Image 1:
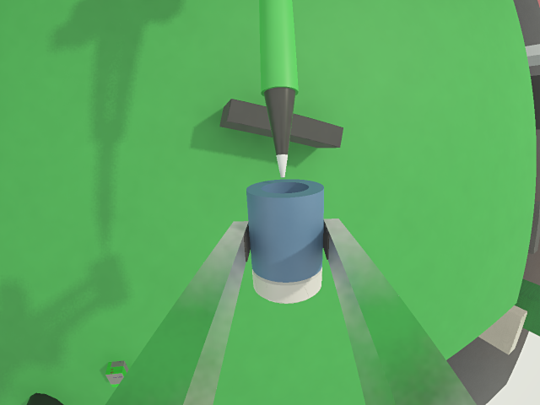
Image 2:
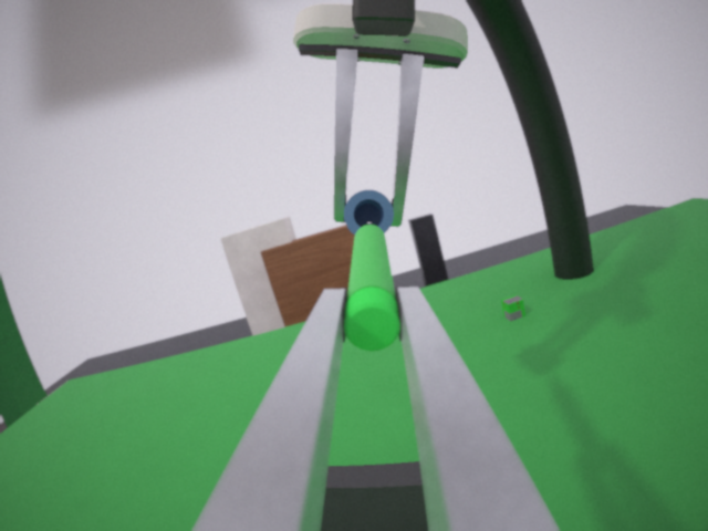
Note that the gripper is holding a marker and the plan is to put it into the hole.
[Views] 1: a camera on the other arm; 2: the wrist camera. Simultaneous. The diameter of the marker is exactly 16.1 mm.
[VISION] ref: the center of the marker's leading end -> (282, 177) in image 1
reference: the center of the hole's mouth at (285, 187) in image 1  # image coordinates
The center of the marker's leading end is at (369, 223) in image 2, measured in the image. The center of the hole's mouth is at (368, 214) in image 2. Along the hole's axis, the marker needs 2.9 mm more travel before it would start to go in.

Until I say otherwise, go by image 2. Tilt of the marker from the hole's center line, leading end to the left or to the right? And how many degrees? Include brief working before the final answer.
Leading end at (369, 223)
50 mm back along its center line: (370, 247)
If it were straight, that would be at (372, 220)
The difference has a component of 2.1 px to the left
At about 2.08 px/mm, that's 2.1 / 2.08 = 1.0 mm
Its rear end leans asin(1.0 / 50) = 1° that way, so its leading end points to the right
Answer: 1° right
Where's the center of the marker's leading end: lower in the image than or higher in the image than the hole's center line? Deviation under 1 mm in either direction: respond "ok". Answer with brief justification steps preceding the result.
Leading end at (369, 223), hole at (368, 214)
Gap along the axis ≈ 2.9 mm
Pushed straight in, it lands at (369, 223)
Its miss has a component of 9.3 px toward the bottom of the picture
Scale that way ≈ 1.61 px/mm
Offset = 9.3 / 1.61 = 5.8 mm
Answer: Lower
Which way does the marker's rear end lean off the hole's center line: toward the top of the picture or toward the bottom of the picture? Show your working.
Leading end at (369, 223)
50 mm back along its center line: (370, 247)
If it were straight, that would be at (372, 220)
The difference has a component of 26.9 px toward the bottom of the picture
At about 2.08 px/mm, that's 26.9 / 2.08 = 12.9 mm
Its rear end leans asin(12.9 / 50) = 15° that way, so its leading end points toward the top of the picture
Answer: Down
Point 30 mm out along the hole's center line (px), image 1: (282, 110)
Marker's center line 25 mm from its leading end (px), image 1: (280, 118)
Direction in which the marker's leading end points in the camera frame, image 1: [0.03, 1.00, 0.03]
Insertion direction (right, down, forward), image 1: [0.04, 0.96, 0.28]
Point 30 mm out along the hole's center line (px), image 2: (370, 211)
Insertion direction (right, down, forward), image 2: [0.01, -0.08, 1.00]
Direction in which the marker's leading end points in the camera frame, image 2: [0.03, -0.34, 0.94]
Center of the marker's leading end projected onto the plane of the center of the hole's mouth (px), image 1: (282, 184)
